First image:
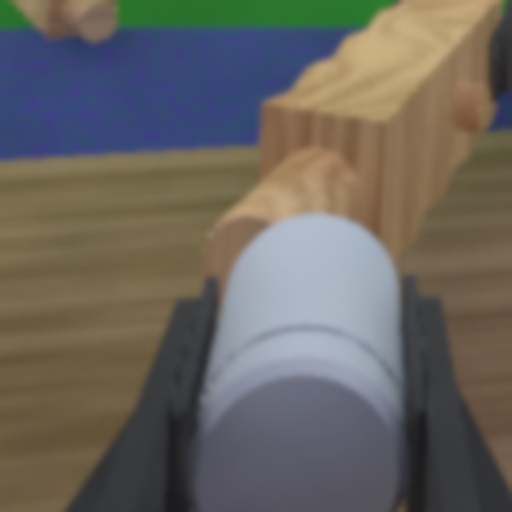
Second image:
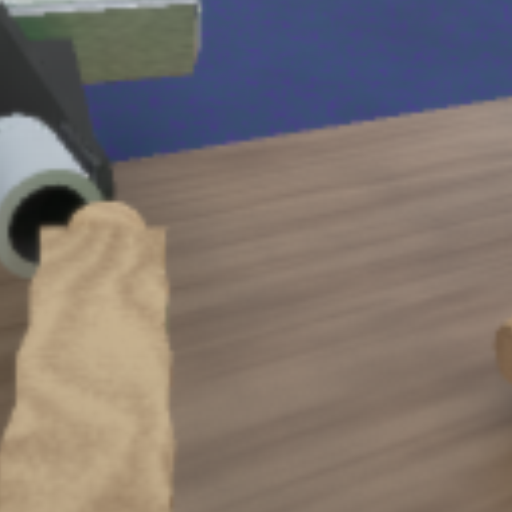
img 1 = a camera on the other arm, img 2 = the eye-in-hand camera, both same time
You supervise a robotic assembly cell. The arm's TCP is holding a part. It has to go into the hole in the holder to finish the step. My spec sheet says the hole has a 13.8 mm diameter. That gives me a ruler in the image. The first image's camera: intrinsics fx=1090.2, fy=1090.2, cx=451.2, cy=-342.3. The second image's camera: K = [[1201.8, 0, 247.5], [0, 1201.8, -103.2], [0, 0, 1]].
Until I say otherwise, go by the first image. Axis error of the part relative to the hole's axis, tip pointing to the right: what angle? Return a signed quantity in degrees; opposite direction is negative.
-20

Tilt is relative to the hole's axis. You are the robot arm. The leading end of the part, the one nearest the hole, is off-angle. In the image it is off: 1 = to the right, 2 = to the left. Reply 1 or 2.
2

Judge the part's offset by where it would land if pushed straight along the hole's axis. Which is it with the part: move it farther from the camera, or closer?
Move it closer to the camera, 1.1 mm.

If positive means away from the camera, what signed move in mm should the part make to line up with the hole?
-1.1 mm
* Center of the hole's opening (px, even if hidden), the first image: [312, 302]
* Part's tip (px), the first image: [251, 272]
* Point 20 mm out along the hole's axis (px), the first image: [320, 216]
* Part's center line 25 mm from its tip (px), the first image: [331, 184]
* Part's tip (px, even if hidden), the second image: [106, 237]
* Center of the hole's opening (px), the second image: [49, 224]
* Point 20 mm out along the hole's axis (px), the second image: [86, 280]
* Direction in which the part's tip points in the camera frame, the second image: [-0.09, -0.18, 0.98]
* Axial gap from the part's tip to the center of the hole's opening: 6.9 mm
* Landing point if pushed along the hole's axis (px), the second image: [93, 220]
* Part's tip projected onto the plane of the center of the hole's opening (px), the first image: [244, 305]

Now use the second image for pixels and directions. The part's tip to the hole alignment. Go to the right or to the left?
Left

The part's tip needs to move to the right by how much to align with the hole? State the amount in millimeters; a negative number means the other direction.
-7.4

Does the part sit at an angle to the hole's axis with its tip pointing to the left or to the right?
Right

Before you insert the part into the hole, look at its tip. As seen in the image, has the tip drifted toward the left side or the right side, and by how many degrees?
The right side, 20 degrees
